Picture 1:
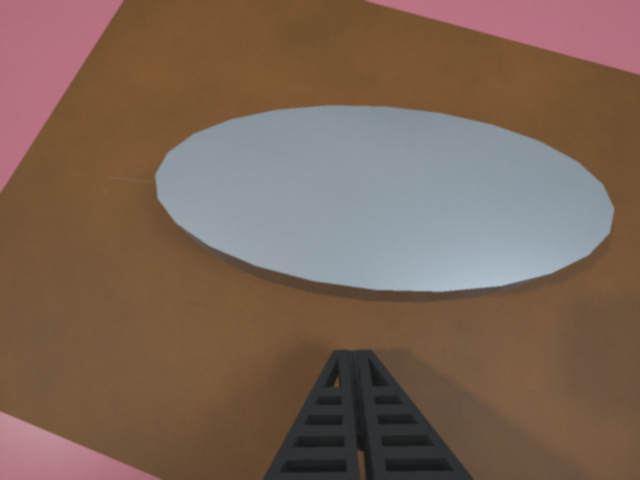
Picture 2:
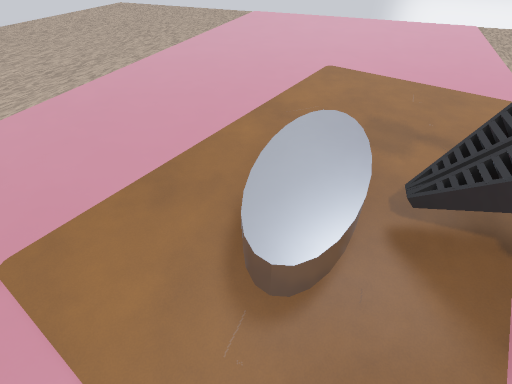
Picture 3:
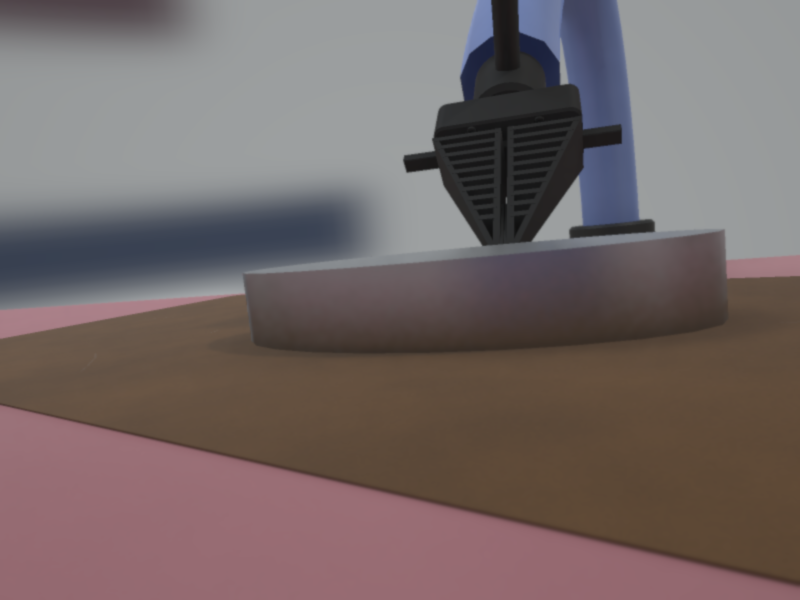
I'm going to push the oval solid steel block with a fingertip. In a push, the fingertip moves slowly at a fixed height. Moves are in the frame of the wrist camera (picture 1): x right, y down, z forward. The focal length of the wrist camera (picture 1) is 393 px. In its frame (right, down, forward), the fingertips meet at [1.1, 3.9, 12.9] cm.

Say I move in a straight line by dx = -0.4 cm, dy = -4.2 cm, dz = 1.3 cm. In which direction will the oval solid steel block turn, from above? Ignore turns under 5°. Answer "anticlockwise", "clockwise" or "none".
clockwise

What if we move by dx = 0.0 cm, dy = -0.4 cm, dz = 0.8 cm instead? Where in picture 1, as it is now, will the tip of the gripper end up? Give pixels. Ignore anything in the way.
[351, 338]

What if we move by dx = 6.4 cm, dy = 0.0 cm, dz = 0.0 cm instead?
[546, 357]

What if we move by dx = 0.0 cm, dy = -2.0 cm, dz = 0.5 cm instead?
[350, 294]

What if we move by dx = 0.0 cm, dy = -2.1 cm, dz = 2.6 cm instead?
[346, 284]
